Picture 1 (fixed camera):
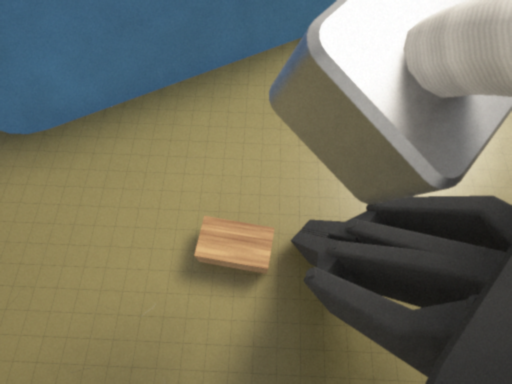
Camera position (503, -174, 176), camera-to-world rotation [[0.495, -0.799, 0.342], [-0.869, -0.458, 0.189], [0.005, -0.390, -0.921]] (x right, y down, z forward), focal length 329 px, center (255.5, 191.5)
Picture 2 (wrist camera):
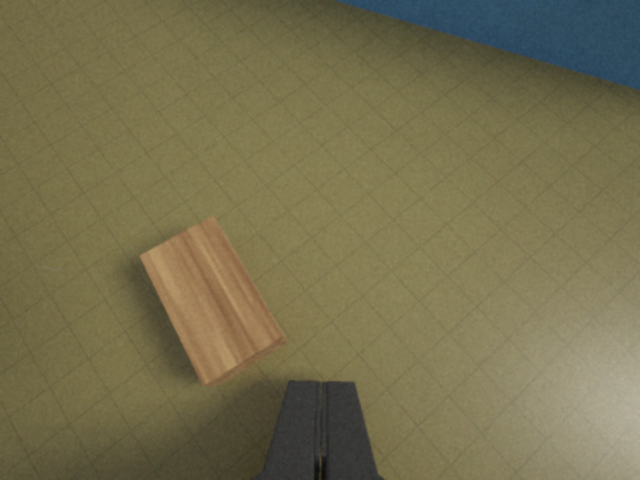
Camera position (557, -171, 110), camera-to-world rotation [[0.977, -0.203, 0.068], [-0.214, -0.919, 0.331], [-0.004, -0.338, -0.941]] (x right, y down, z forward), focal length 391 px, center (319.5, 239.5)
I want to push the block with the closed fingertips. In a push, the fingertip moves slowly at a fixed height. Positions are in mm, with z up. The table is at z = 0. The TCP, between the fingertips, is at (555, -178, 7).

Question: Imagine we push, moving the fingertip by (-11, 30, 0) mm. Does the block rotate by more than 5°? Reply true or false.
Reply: true
